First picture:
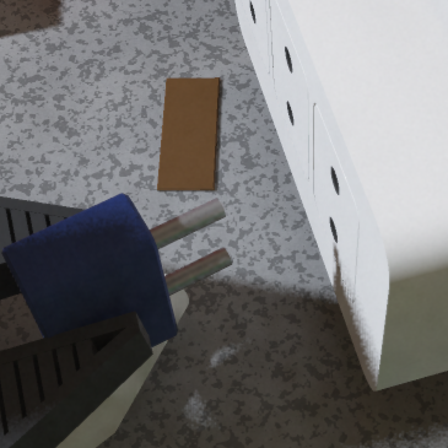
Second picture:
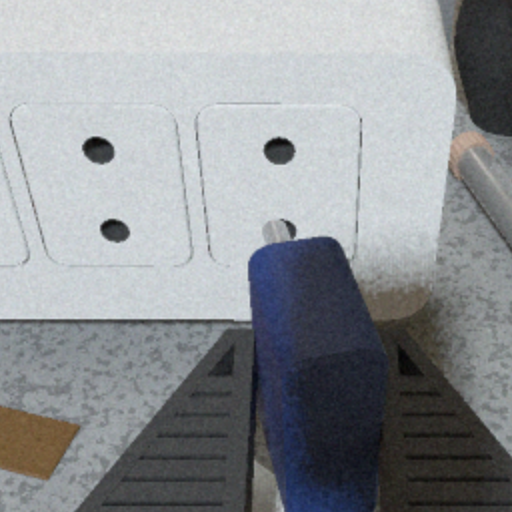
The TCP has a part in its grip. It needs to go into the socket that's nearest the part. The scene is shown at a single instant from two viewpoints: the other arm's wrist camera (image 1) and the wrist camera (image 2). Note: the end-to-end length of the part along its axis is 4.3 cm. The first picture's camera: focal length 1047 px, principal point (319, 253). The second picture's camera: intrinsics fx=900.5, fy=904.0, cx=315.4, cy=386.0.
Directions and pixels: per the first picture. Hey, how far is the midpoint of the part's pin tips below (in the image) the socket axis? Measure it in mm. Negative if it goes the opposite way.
-0.4

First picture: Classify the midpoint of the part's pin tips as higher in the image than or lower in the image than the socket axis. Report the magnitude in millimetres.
higher, 0.4 mm

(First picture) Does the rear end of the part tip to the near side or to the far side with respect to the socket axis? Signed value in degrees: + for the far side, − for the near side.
-7

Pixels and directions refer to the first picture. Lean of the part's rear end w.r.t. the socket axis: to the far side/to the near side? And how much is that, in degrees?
near side, 7°

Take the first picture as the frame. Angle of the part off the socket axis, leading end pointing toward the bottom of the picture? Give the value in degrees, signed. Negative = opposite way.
-12

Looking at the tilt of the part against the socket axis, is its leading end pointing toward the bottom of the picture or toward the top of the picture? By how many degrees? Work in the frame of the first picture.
up, 12°

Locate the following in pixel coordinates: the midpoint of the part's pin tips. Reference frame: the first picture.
(226, 231)

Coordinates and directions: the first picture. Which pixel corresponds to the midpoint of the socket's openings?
(334, 206)

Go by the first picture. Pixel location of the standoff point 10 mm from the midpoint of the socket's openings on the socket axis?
(289, 217)

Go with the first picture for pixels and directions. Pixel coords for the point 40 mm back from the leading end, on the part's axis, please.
(50, 317)

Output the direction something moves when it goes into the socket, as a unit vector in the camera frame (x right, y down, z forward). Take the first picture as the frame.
[0.96, -0.25, 0.15]

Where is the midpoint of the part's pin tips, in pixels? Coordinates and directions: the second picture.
(275, 270)

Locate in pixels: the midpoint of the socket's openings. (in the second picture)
(280, 192)

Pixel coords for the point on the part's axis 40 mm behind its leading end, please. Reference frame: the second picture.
(330, 439)

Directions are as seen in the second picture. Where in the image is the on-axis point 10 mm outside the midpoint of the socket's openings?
(279, 224)

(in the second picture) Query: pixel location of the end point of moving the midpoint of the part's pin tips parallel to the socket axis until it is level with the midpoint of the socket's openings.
(278, 191)

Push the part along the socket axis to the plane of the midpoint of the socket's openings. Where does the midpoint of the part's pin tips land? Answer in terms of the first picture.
(333, 204)

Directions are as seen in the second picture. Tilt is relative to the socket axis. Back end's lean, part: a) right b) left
a

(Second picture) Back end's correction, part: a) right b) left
b
